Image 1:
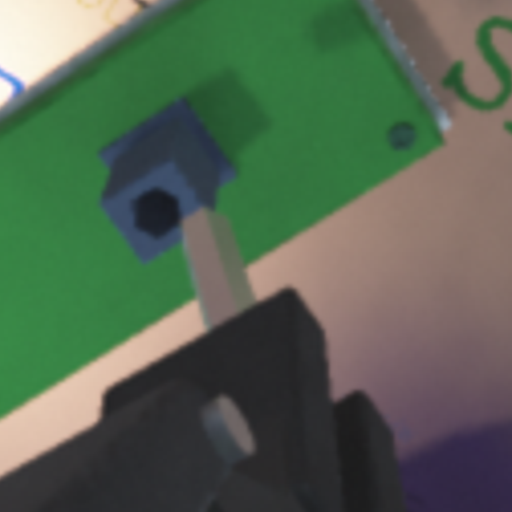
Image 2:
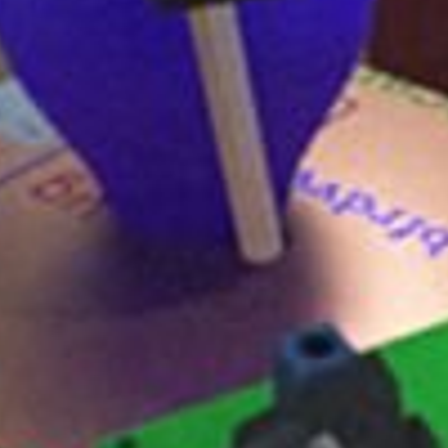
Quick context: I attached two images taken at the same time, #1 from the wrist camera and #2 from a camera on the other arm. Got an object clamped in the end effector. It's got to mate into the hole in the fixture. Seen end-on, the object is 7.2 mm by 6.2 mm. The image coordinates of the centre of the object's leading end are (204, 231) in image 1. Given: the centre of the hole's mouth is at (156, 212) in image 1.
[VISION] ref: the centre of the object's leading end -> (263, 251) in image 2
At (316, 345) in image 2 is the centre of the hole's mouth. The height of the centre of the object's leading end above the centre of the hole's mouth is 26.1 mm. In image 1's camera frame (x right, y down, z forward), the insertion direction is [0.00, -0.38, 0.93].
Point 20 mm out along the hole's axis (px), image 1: (145, 258)
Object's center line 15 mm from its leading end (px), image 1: (219, 277)
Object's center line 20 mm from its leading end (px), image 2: (240, 148)
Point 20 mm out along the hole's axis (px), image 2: (316, 262)
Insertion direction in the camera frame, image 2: [-0.03, 0.75, 0.66]
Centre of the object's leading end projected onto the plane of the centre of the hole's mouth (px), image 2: (267, 363)
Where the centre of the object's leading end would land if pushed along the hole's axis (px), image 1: (213, 174)

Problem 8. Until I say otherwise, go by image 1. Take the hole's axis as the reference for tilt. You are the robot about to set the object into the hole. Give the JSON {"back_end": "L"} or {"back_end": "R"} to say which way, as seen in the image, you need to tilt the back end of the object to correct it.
{"back_end": "L"}

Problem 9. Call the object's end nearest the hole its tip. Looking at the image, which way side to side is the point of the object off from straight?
Left

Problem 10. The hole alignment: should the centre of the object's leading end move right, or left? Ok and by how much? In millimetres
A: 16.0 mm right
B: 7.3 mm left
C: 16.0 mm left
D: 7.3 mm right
B

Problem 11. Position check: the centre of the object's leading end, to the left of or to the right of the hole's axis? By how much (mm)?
Right, 7.3 mm

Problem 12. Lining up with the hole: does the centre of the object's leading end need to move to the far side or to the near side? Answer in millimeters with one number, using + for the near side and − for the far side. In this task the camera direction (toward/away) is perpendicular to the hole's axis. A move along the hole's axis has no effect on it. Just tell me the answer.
-7.7

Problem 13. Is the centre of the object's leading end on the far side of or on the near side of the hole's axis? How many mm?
Near side, 7.7 mm
